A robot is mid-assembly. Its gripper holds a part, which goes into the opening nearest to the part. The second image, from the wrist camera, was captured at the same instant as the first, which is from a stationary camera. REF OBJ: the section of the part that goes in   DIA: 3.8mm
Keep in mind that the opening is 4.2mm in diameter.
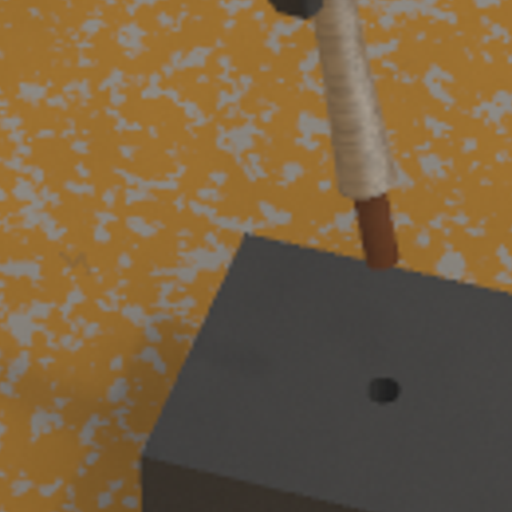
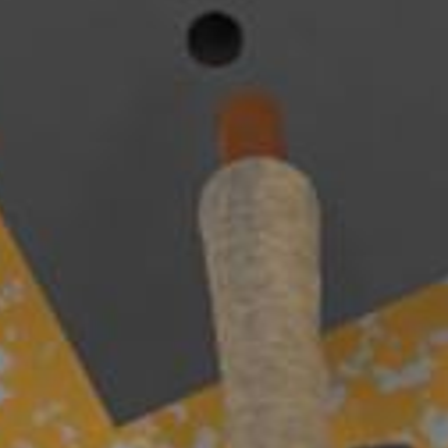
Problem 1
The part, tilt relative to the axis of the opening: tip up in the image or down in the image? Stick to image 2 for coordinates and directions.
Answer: Up
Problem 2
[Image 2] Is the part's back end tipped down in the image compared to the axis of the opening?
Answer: Yes
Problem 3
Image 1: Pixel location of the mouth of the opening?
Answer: (383, 390)
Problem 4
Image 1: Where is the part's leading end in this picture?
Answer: (382, 260)
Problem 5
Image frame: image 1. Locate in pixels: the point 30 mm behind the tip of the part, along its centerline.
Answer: (337, 25)
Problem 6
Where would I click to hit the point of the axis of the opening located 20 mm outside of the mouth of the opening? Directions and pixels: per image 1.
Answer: (391, 265)
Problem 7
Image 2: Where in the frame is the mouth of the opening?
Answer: (215, 39)
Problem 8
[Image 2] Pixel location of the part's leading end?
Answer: (249, 115)
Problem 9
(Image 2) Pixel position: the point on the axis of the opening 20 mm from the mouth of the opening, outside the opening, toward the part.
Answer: (219, 110)
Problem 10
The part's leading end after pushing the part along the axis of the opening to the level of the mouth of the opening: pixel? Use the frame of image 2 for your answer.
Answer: (240, 36)
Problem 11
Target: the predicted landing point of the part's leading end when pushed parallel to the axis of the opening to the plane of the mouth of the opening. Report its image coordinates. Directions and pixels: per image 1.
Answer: (374, 399)
